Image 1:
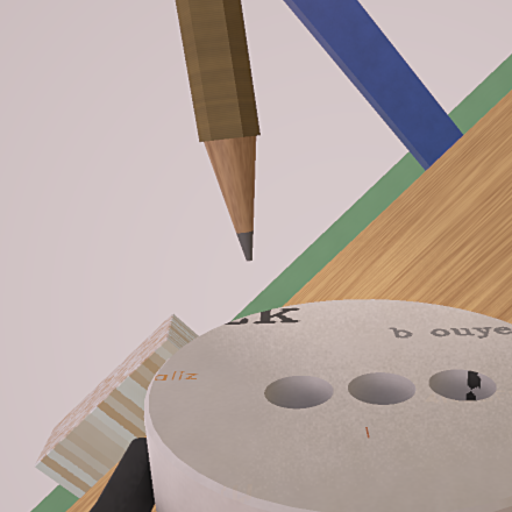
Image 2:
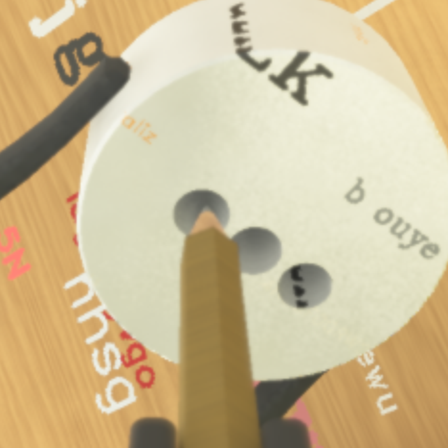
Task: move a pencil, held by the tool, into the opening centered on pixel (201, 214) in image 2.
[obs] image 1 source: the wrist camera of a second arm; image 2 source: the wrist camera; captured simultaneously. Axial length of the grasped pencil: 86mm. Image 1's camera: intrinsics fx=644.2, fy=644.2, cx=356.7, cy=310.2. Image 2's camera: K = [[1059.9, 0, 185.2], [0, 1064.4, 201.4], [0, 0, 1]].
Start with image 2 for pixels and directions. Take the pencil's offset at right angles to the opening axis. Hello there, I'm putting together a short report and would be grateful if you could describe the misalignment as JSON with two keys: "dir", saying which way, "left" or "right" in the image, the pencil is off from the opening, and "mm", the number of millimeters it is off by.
{"dir": "right", "mm": 0.9}

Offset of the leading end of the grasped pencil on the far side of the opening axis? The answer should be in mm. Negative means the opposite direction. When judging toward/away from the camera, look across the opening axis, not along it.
-11.7

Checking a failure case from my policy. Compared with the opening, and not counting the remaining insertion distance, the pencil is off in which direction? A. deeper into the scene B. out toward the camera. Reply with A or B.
B

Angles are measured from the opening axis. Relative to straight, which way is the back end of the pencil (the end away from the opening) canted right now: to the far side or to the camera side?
Camera side

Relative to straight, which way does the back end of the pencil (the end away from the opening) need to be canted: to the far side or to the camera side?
Far side

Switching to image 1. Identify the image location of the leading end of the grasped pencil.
[249, 260]

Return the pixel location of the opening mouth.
[299, 391]

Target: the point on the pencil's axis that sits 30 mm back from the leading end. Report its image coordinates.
[217, 57]

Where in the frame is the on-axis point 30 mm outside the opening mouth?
[293, 198]

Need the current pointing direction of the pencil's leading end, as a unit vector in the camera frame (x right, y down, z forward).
[0.11, 0.96, 0.27]

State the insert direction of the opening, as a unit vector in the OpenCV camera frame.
[-0.01, 0.93, 0.36]

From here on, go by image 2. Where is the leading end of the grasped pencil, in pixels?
[206, 209]

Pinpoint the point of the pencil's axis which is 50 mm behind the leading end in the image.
[214, 358]

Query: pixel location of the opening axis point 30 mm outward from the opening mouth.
[206, 308]

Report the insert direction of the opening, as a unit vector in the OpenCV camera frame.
[-0.01, -0.49, 0.87]

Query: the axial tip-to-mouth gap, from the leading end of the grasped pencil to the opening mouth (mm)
18.4 mm

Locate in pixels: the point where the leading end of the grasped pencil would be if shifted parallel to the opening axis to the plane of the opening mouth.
[203, 158]

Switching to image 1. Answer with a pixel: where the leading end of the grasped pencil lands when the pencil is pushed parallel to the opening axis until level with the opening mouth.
[255, 366]

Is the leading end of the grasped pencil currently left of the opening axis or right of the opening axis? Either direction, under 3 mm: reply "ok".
Left
